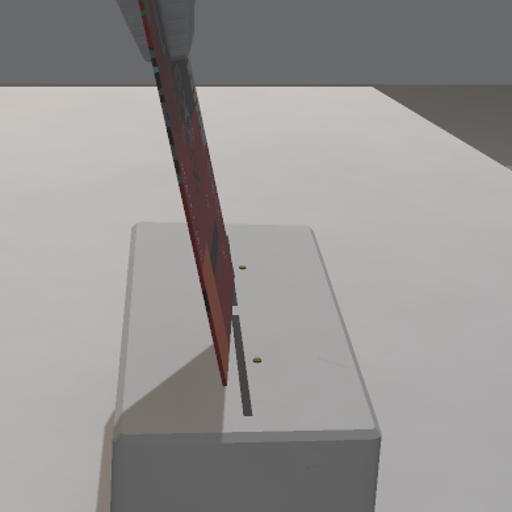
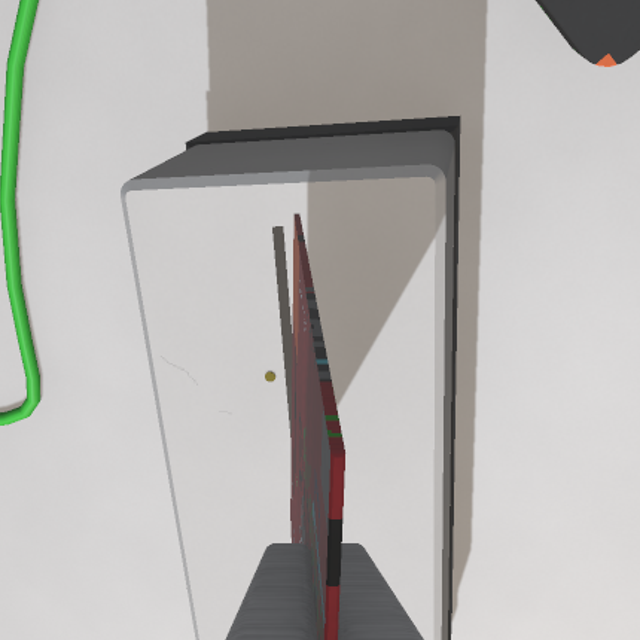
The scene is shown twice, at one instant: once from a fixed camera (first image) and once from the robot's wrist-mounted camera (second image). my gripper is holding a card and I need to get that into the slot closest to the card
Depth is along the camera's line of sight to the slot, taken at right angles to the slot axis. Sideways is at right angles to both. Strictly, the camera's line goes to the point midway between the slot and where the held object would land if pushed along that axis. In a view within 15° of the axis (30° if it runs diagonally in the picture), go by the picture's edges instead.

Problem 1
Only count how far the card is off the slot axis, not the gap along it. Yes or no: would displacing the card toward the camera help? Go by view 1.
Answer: No

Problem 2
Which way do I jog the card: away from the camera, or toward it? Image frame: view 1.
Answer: away

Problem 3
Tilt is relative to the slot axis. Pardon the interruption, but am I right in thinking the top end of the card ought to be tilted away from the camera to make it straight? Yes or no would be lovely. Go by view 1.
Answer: Yes

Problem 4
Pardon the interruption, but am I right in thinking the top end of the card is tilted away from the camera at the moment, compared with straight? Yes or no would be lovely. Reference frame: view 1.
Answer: No

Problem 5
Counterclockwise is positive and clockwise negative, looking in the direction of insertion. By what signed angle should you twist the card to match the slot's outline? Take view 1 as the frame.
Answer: +5°

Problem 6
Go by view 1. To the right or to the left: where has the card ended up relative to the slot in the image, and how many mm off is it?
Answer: To the left, 3.1 mm

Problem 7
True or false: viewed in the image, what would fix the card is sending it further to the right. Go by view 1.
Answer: True

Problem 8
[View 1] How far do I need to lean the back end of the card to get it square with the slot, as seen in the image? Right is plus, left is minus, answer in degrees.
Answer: 13°

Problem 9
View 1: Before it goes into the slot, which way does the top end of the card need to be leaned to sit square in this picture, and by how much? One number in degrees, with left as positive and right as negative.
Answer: -13°
